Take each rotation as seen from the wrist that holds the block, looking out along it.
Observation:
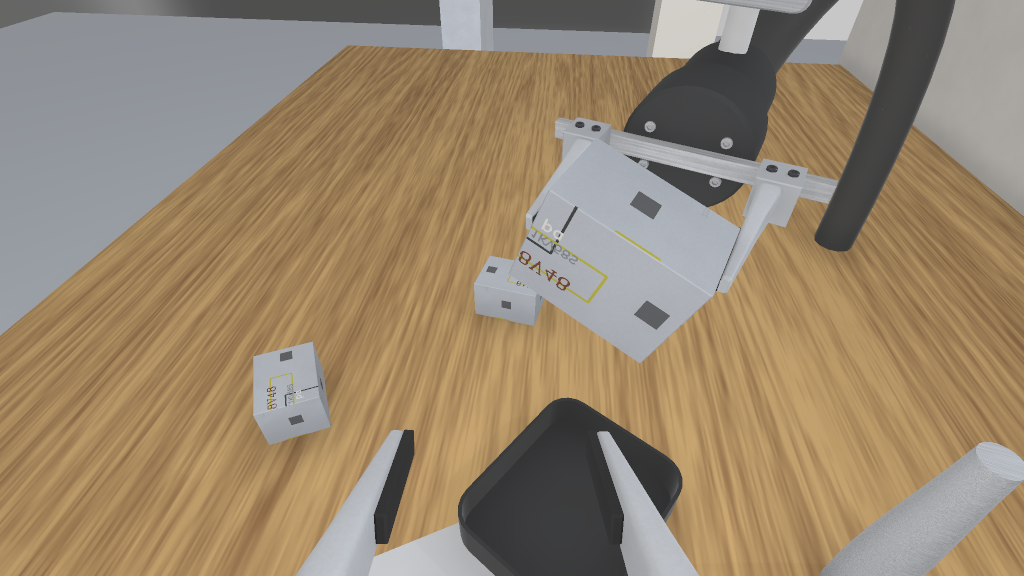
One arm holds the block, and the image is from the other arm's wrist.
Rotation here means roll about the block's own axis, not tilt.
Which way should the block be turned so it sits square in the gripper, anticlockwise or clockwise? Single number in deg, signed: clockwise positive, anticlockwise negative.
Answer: 21
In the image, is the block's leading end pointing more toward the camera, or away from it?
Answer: toward
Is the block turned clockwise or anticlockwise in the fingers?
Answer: anticlockwise
